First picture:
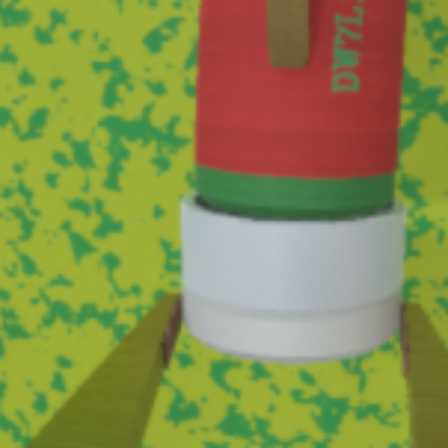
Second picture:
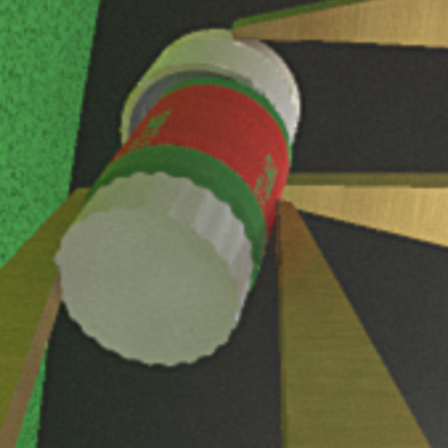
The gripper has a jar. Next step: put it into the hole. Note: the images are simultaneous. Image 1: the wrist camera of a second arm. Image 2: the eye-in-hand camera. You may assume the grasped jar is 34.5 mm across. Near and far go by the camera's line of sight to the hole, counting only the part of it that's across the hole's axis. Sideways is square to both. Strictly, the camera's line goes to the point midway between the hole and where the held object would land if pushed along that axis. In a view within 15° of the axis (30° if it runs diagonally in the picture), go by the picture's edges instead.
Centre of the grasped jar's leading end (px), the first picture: (293, 201)
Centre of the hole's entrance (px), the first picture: (294, 199)
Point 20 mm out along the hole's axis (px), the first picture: (296, 86)
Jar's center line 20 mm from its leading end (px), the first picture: (299, 85)
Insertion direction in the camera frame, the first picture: [-0.04, 0.97, 0.25]
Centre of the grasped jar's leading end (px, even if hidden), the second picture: (218, 144)
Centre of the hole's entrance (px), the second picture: (202, 141)
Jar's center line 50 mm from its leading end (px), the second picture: (156, 266)
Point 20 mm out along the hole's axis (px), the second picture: (180, 184)
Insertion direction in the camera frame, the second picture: [0.20, -0.46, 0.87]
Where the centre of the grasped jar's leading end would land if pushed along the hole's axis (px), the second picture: (218, 143)
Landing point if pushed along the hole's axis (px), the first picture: (293, 203)
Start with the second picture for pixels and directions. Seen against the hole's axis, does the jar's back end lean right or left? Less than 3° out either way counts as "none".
none
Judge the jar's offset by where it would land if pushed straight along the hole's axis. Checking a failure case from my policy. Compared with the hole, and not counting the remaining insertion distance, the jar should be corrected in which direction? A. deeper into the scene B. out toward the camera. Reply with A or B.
A
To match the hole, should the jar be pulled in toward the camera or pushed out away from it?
Pushed out
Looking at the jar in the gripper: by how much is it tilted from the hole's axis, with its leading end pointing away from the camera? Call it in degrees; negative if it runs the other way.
+1
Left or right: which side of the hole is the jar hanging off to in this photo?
right
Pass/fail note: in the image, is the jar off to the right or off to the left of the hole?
Off to the right
